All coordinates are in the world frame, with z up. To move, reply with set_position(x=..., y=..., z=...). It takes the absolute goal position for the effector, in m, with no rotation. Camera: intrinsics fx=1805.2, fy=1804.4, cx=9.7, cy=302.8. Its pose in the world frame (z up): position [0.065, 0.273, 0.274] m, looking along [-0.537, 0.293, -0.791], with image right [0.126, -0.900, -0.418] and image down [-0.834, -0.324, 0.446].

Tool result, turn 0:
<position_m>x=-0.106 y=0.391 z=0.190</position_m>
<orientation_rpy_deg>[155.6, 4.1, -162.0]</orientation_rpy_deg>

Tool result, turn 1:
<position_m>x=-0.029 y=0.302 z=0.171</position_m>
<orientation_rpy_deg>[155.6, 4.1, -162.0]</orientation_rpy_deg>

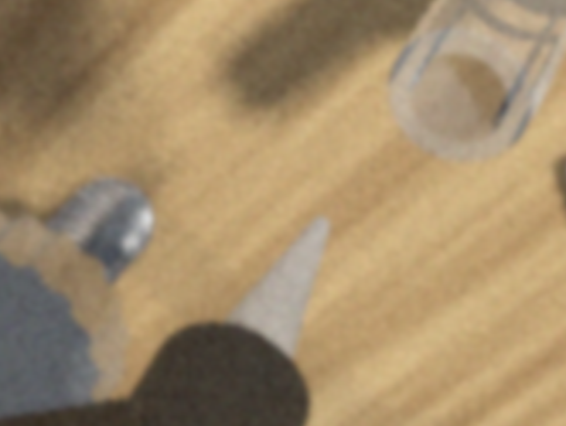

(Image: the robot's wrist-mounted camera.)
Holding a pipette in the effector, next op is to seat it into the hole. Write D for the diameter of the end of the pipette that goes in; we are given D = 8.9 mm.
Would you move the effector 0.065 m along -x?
set_position(x=-0.094, y=0.302, z=0.171)
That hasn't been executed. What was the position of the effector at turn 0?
x=-0.106 y=0.391 z=0.190
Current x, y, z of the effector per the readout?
x=-0.029 y=0.302 z=0.171
